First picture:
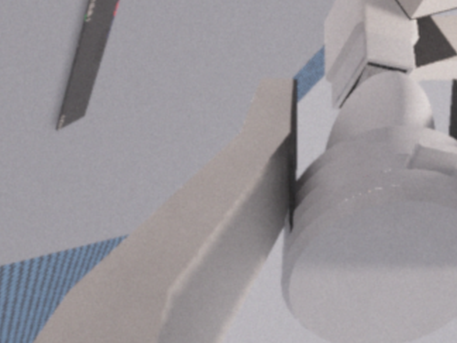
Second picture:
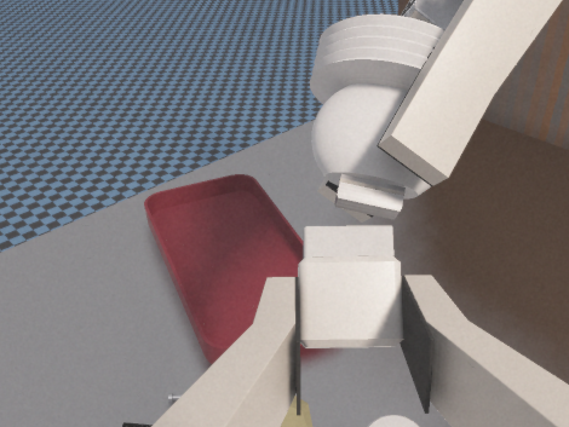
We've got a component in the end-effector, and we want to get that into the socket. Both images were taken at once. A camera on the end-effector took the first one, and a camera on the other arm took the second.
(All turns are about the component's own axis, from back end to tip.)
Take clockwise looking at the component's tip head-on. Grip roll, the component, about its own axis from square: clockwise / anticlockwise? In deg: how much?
anticlockwise, 17°

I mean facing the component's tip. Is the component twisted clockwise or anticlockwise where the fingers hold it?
anticlockwise

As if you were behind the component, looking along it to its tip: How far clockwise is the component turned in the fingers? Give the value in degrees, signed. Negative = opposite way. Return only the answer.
17

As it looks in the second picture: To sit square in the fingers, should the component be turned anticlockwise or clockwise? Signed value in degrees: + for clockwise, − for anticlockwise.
17

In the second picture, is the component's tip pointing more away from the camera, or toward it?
toward
